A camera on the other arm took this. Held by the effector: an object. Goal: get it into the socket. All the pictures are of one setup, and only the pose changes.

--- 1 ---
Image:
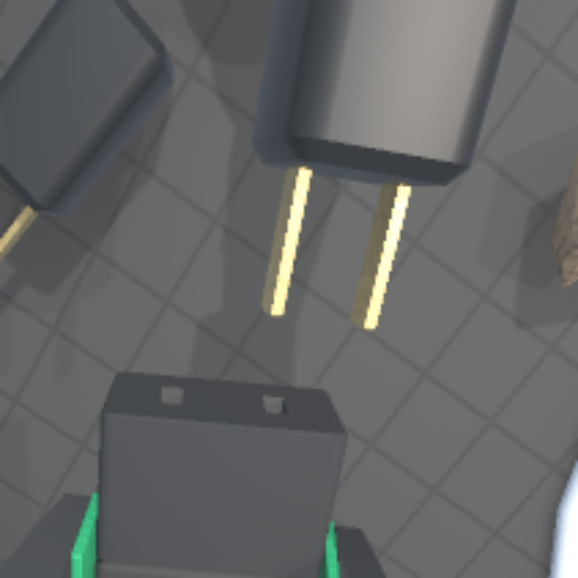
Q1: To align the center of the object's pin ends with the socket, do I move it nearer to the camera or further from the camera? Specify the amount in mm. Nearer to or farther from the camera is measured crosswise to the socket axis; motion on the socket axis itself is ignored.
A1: 17 mm nearer
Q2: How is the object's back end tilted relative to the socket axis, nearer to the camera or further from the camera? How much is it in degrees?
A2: 4 degrees further
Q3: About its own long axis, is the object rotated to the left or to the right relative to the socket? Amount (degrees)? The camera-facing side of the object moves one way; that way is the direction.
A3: 8 degrees right
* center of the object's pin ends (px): (316, 321)

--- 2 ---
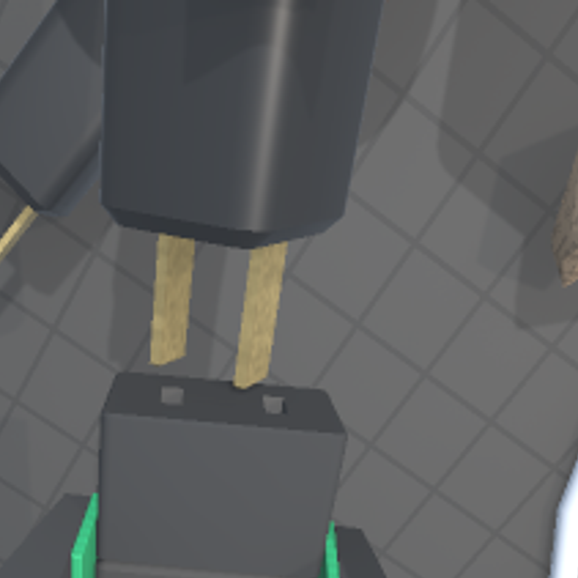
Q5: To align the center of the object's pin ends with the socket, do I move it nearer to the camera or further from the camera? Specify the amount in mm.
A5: 9 mm nearer
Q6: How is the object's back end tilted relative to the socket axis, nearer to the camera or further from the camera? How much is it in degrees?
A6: 3 degrees nearer
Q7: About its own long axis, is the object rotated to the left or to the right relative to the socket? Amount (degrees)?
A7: 30 degrees left
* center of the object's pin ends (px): (207, 372)

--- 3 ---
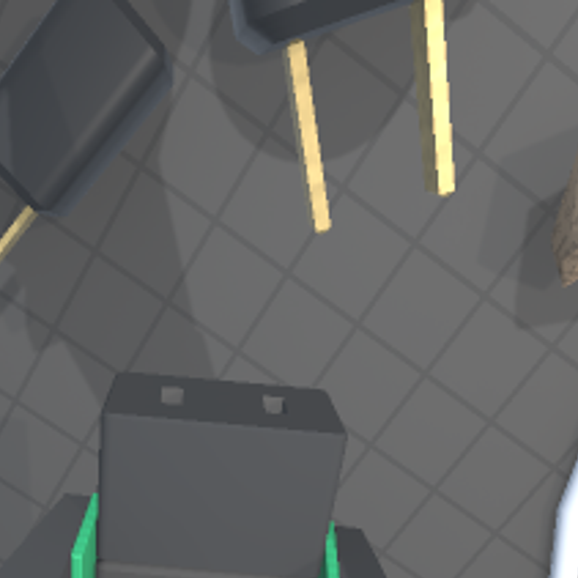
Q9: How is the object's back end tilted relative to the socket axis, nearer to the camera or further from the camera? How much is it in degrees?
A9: 4 degrees nearer
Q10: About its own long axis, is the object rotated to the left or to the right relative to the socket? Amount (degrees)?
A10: 1 degree right
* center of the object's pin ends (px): (378, 211)

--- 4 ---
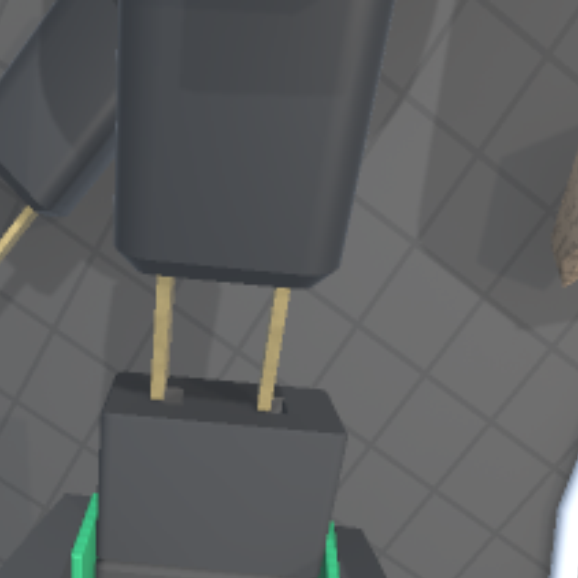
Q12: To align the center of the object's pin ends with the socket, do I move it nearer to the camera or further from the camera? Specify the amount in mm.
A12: 1 mm further
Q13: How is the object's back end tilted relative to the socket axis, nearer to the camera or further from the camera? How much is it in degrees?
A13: 12 degrees nearer
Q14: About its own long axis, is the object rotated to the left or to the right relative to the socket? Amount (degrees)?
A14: 2 degrees left
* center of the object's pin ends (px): (211, 394)

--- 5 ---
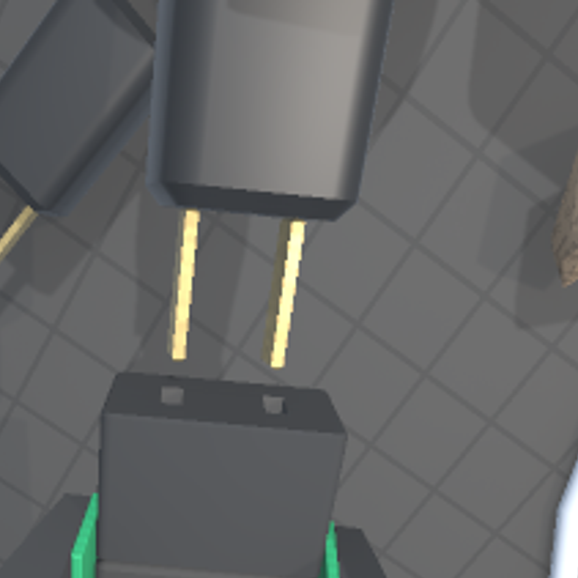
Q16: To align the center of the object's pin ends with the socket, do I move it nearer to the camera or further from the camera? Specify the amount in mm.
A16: 9 mm nearer
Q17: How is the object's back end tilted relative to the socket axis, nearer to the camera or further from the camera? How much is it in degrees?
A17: 4 degrees further
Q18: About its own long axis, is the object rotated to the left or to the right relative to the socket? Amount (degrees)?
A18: 8 degrees right
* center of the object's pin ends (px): (223, 361)

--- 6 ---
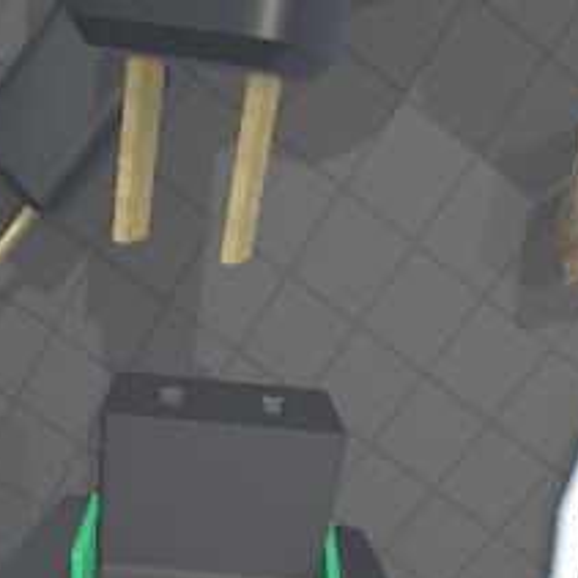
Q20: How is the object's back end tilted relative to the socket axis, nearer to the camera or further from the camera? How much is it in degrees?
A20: 2 degrees nearer
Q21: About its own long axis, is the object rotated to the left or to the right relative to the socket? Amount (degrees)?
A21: 19 degrees left
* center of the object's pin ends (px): (181, 252)

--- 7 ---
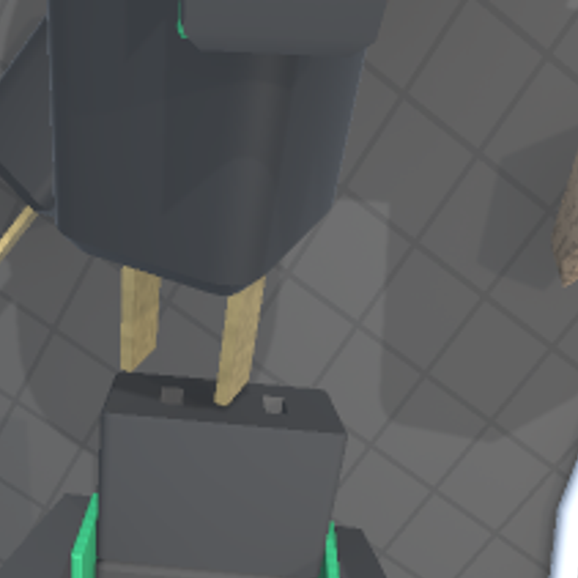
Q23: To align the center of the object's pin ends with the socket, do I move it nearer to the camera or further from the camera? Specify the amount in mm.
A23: 0 mm
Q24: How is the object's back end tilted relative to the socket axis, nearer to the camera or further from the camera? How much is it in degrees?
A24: 19 degrees nearer
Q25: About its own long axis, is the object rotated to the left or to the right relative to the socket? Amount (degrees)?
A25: 24 degrees left
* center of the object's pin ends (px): (183, 377)
